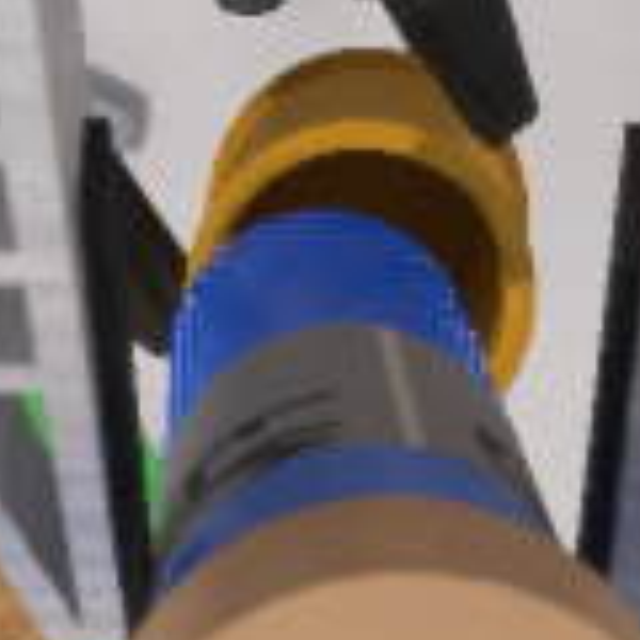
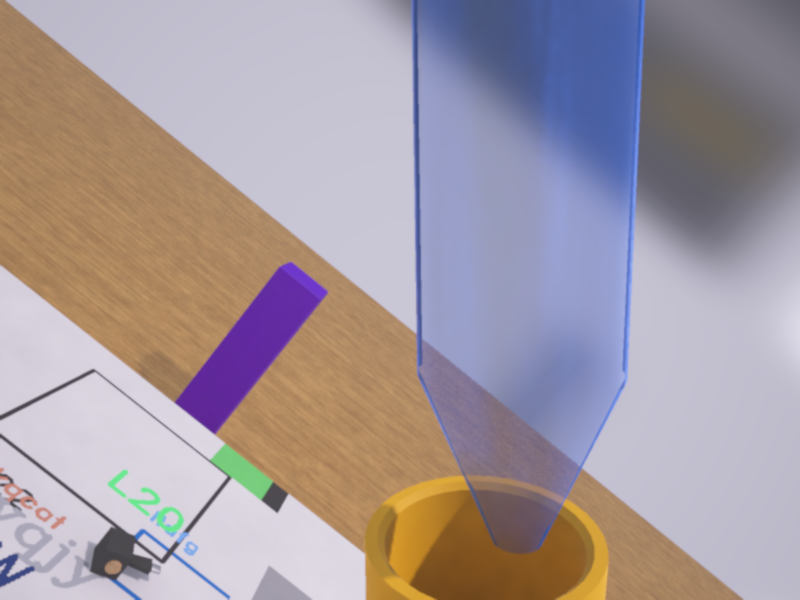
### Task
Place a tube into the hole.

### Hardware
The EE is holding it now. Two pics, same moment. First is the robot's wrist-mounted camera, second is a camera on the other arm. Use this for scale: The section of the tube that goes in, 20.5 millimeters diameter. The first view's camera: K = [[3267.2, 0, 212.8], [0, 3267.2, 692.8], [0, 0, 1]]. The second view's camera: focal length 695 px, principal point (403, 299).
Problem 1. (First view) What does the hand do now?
Tilt the tube's tail end 3° left and 2° up in the image, pivoting on its leading end. Move the tube 3.4 mm right and 1.0 mm up in the image. Then slide it straight in.
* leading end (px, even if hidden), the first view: (312, 311)
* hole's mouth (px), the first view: (360, 298)
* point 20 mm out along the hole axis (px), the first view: (356, 339)
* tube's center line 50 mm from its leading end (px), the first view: (338, 470)
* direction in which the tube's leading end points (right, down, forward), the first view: [0.00, -0.30, 0.96]
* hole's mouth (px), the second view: (484, 536)
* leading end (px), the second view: (517, 540)
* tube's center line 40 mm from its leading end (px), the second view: (522, 151)
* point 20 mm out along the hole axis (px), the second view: (490, 359)
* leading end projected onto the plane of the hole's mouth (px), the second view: (517, 542)
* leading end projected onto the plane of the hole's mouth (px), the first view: (313, 310)
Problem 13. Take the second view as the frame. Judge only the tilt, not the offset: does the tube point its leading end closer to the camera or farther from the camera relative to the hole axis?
closer
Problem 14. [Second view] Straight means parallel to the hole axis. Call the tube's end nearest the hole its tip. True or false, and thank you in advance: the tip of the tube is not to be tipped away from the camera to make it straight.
False
